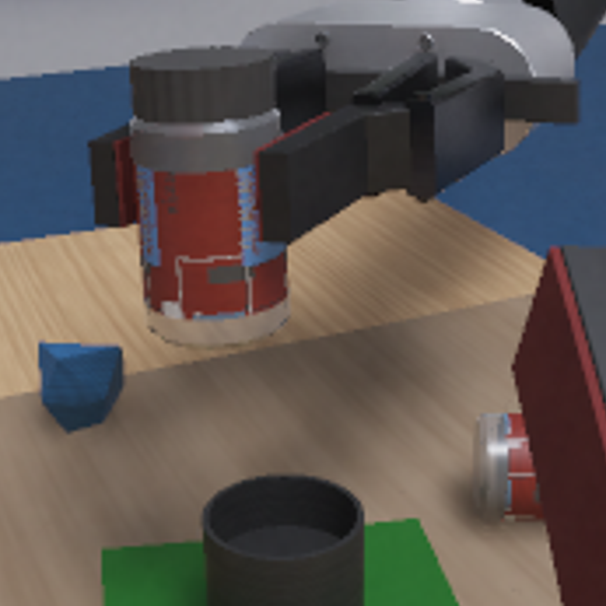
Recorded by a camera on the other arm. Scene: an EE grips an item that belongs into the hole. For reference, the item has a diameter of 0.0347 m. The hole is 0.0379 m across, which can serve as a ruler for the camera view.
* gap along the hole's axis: 49.3 mm
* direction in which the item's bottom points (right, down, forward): [0.04, 0.95, 0.30]
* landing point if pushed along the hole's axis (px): [226, 498]
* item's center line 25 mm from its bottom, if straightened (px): [213, 226]
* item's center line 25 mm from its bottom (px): [211, 226]
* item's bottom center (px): [218, 324]
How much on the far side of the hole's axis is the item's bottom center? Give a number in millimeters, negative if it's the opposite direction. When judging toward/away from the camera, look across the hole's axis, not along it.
8.8
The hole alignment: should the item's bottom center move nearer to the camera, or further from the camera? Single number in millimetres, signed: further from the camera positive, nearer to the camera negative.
-8.8
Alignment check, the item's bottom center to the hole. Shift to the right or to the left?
right
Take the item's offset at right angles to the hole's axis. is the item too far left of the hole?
yes
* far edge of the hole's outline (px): [280, 477]
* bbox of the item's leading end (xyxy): [155, 302, 281, 349]
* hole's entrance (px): [282, 514]
